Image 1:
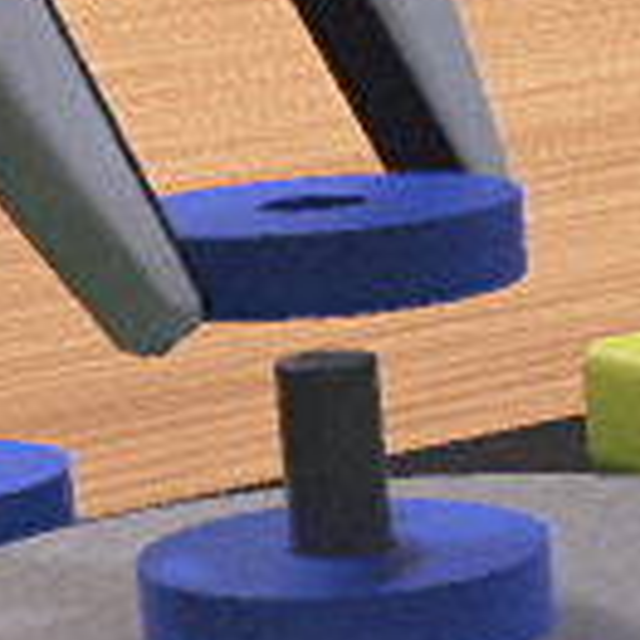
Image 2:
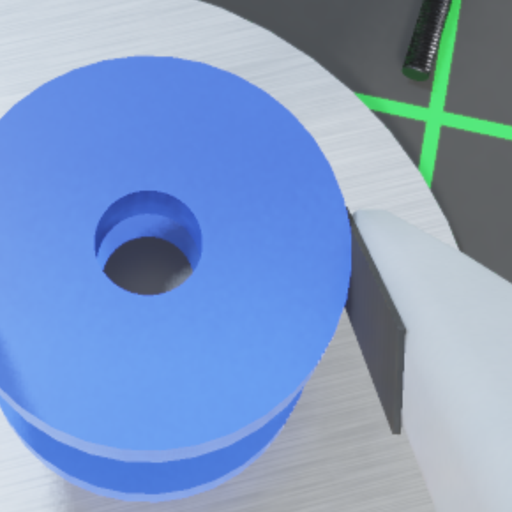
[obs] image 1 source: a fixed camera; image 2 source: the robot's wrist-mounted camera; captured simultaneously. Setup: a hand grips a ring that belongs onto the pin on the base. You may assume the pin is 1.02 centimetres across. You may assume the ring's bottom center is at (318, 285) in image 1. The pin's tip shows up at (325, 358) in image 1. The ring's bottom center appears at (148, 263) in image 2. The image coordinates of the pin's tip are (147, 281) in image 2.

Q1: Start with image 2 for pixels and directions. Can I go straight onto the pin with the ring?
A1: Yes. It's lined up and straight, so guide it straight on.
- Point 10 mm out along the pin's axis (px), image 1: (316, 257)
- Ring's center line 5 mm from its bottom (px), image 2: (148, 250)
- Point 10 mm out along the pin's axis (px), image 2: (147, 256)
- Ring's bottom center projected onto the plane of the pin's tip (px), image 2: (148, 281)
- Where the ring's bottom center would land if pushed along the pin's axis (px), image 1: (324, 359)
